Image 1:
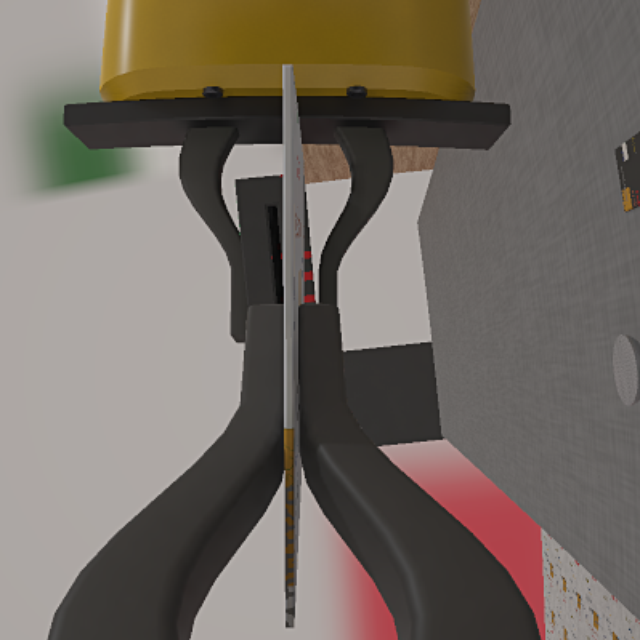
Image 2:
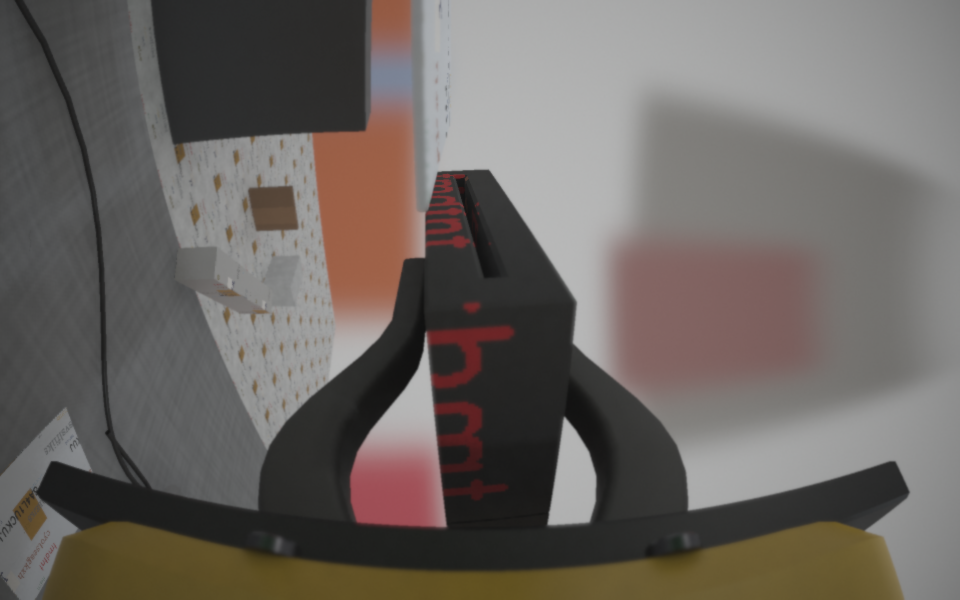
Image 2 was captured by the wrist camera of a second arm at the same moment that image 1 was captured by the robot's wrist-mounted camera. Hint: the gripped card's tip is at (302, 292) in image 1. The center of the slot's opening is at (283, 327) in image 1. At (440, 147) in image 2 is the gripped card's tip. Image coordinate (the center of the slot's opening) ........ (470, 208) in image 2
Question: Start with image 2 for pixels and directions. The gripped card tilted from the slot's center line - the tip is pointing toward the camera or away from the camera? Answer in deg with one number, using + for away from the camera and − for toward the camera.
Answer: 3

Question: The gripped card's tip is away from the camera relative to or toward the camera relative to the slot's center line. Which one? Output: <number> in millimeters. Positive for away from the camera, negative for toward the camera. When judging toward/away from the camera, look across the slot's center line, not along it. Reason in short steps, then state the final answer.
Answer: Tip at (440, 147), slot at (470, 208)
Gap along the axis ≈ 11.8 mm
Pushed straight in, it lands at (444, 226)
Its miss has a component of 17.6 px toward the camera
Scale that way ≈ 1.84 px/mm
Offset = 17.6 / 1.84 = 9.6 mm
So: -9.6

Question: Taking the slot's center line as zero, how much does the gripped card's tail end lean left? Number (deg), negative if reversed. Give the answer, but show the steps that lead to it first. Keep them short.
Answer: Tip at (440, 147)
10 mm back along its center line: (439, 77)
If it were straight, that would be at (438, 77)
The difference has a component of 1.8 px right
At about 7.42 px/mm, that's 1.8 / 7.42 = 0.2 mm
Its tail end leans asin(0.2 / 10) = 1° that way, so its tip points left
So: -1

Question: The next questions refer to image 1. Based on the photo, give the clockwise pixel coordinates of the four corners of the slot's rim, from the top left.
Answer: (267, 207), (276, 206), (298, 440), (290, 441)

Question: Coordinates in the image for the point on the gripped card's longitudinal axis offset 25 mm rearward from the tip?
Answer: (300, 303)

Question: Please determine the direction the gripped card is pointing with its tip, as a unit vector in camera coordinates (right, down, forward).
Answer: [0.03, -0.19, 0.98]

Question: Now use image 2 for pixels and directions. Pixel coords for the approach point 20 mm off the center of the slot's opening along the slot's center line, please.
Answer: (467, 88)

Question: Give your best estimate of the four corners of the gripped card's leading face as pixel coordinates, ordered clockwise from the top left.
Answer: (446, 121), (451, 121), (428, 207), (418, 207)

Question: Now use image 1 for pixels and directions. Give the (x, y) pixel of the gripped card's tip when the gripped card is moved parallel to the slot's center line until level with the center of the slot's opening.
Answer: (301, 285)

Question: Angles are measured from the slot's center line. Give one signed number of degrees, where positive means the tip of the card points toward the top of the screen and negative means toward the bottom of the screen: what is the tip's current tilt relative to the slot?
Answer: -3

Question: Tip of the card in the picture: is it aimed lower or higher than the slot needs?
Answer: lower
